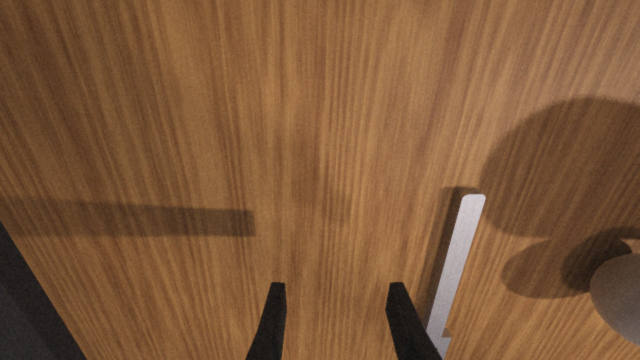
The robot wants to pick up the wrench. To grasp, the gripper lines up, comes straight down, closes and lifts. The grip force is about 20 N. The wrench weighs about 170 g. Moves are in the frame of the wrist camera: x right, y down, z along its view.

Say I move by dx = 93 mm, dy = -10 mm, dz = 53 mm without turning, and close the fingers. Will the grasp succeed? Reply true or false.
true

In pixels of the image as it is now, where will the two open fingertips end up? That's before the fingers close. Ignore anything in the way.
[433, 247] and [504, 247]

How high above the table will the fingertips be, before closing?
4 mm
